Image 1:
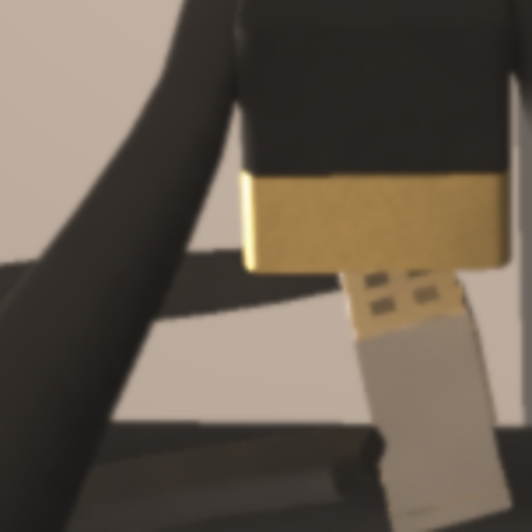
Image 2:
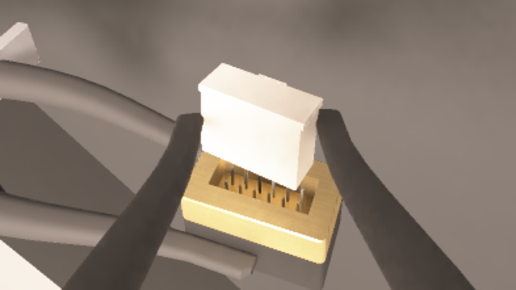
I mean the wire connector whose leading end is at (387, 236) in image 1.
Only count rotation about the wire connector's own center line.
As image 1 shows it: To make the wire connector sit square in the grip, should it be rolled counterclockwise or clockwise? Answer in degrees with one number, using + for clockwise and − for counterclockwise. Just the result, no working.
+30
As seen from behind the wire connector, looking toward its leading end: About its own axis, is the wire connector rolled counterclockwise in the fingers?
no
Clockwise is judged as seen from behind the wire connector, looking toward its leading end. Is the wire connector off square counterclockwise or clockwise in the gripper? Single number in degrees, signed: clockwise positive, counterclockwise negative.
+30
